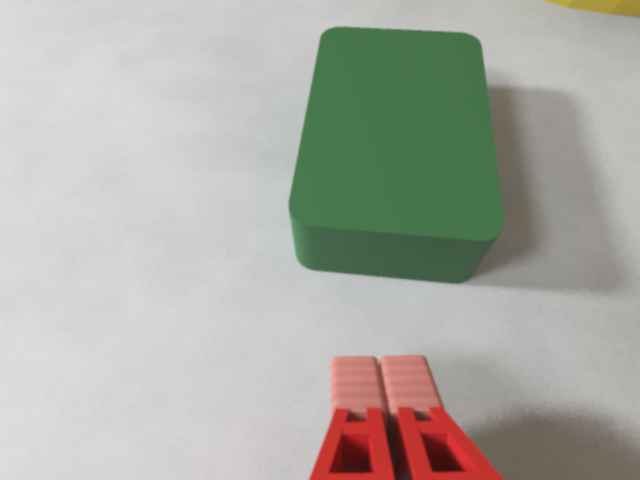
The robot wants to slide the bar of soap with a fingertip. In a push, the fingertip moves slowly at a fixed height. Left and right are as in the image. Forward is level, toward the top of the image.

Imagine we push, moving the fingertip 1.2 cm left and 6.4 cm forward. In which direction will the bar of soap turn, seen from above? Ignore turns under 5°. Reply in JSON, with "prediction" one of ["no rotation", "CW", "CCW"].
{"prediction": "CW"}

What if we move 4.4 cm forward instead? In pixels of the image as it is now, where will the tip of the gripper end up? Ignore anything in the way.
(365, 218)
